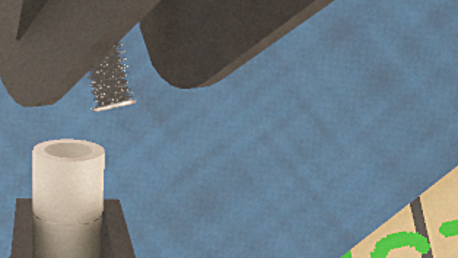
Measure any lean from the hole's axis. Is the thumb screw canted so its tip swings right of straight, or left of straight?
Right
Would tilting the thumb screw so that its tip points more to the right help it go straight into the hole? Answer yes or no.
no
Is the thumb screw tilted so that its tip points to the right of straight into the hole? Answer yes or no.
yes
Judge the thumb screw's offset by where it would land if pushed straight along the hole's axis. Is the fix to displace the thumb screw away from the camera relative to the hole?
Yes
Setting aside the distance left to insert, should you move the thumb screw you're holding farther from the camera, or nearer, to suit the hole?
Farther
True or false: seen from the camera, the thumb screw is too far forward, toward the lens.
True
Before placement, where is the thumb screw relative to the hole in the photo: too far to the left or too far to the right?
It's too far to the right.
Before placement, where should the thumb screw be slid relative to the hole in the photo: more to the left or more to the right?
It should be slid more to the left.
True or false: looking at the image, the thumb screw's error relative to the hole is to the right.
True
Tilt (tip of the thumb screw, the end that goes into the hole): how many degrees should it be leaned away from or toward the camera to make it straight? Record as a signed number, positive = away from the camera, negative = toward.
14°
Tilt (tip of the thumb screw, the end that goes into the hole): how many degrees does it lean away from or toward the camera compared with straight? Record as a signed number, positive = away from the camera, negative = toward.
-14°
